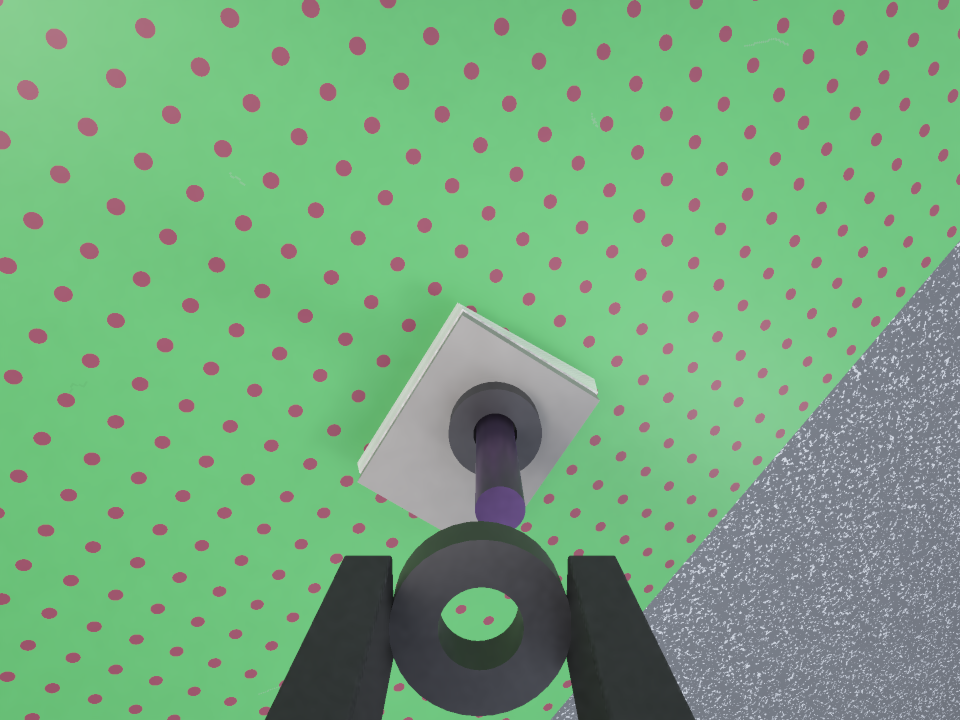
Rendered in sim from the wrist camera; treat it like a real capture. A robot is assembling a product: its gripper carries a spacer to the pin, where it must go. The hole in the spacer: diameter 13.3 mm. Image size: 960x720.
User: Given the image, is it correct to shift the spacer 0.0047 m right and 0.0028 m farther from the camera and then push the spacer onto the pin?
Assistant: No. Tilt the spacer's rear end 2 degrees left and 8 degrees farther from the camera, pivoting on its leading end. Then make that move, and guide it straight on.
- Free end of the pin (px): (500, 510)
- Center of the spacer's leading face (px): (478, 602)
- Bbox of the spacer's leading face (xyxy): [394, 521, 562, 682]
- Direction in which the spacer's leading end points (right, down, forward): [-0.04, -0.09, 1.00]
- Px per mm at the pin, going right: 4.4
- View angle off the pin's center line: 26 degrees
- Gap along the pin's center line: 0.0406 m
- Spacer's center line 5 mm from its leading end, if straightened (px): (478, 620)
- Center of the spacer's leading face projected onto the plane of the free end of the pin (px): (479, 499)
